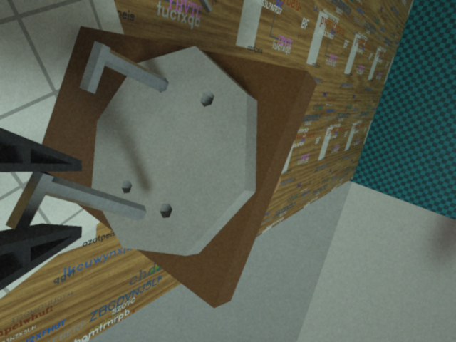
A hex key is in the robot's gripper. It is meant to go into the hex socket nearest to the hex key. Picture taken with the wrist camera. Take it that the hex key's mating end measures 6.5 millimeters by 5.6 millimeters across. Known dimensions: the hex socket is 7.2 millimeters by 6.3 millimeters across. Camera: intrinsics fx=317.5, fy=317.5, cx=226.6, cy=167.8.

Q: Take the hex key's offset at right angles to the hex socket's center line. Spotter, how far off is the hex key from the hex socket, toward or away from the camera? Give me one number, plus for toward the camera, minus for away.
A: -3.4 mm
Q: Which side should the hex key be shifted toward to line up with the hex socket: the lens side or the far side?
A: the lens side
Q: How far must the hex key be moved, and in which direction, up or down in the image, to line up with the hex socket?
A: 1.3 mm up
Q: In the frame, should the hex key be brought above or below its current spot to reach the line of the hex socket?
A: Above
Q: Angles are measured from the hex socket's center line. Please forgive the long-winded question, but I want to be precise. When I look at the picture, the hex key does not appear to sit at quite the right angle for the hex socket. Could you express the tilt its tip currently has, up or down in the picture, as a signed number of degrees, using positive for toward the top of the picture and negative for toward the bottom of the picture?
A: -13°
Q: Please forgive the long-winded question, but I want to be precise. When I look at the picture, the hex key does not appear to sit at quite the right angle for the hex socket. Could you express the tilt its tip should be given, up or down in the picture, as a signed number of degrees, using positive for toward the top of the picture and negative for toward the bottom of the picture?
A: +13°
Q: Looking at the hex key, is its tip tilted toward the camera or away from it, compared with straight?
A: toward
